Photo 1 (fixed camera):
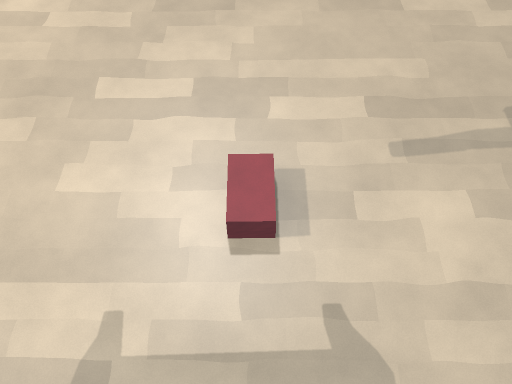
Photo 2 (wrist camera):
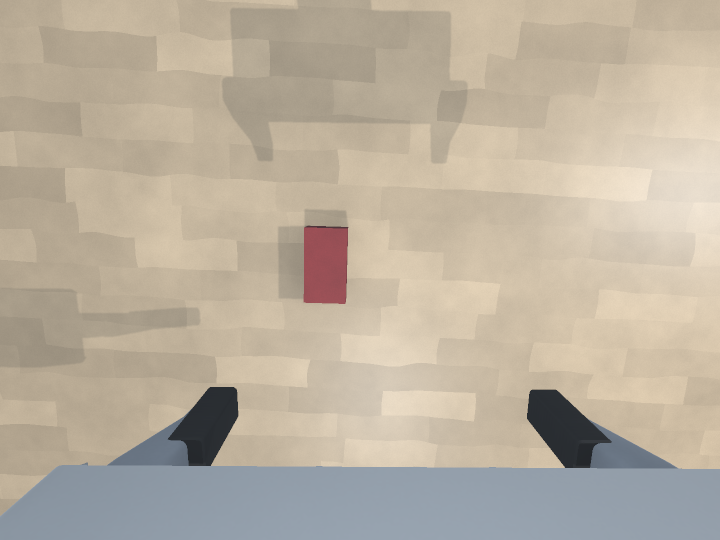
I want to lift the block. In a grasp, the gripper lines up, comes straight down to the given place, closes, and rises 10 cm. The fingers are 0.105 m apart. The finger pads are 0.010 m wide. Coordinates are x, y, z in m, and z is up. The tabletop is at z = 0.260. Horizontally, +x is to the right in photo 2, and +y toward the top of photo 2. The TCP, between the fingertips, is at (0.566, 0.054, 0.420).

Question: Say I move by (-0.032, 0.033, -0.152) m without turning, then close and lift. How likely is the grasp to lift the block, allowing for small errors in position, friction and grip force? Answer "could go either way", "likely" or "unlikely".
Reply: likely

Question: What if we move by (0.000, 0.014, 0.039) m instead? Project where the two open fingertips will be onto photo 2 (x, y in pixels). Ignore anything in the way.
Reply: (183, 437) and (603, 439)

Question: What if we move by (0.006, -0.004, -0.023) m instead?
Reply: (270, 382) and (517, 384)

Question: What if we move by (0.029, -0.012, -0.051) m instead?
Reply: (328, 369) and (535, 371)

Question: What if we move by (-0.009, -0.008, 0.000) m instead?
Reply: (215, 422) and (502, 424)
